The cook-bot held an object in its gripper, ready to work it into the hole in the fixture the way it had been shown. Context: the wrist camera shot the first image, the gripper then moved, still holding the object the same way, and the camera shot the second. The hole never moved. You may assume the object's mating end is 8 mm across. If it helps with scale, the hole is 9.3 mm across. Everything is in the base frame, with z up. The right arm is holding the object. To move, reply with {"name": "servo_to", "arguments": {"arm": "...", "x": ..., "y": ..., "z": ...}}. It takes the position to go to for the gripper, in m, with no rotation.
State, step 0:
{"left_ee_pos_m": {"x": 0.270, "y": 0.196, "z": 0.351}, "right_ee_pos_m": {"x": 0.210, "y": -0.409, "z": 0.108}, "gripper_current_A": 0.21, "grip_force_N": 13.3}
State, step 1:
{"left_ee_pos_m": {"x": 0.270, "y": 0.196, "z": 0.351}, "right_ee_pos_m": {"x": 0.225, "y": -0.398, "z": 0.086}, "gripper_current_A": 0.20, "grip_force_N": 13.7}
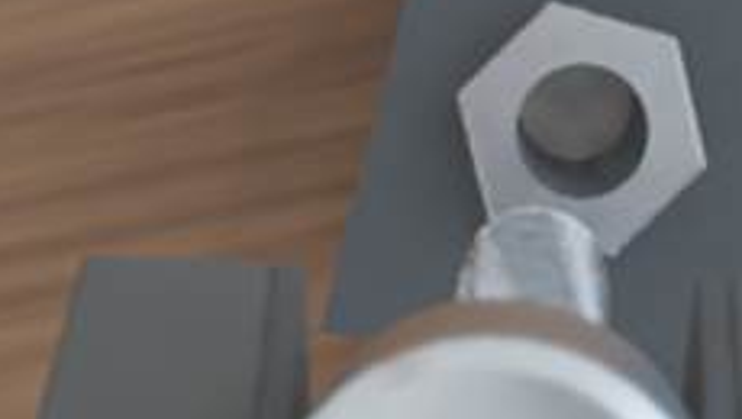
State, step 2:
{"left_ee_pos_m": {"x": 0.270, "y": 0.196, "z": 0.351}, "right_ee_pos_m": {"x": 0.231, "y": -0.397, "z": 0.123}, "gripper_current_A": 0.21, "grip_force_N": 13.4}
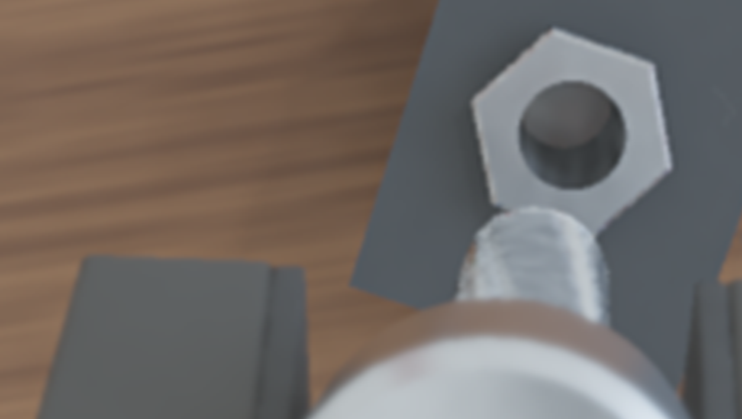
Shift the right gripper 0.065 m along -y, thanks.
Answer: {"name": "servo_to", "arguments": {"arm": "right", "x": 0.231, "y": -0.462, "z": 0.123}}

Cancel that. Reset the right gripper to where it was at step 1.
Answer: {"name": "servo_to", "arguments": {"arm": "right", "x": 0.225, "y": -0.398, "z": 0.086}}
